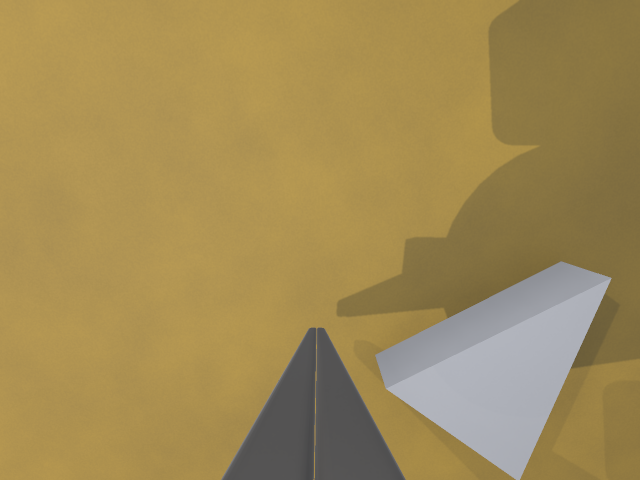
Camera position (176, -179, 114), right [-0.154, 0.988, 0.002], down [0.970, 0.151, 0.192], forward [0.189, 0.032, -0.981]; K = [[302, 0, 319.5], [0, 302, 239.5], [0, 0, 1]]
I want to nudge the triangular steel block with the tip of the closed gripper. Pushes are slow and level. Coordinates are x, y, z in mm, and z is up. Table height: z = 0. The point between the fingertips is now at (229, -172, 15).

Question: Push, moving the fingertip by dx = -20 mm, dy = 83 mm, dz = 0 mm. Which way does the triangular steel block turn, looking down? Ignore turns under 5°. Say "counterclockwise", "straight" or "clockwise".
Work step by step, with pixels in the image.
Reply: The push goes from (316, 334) to (557, 316).
In the image, it goes mostly right.
The center of mass is at (487, 369). Projected to the push's height, it's at (493, 377).
The push's line passes above the center of mass.
Pushing right, above the center of mass, turns it clockwise.
Answer: clockwise

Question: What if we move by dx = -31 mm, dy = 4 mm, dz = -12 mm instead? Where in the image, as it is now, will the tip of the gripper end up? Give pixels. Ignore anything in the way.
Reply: (339, 245)

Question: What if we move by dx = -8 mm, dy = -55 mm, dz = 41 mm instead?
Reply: (62, 360)

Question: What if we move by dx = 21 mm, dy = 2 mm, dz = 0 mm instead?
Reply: (312, 386)

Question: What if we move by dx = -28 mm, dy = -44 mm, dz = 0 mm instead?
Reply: (199, 241)
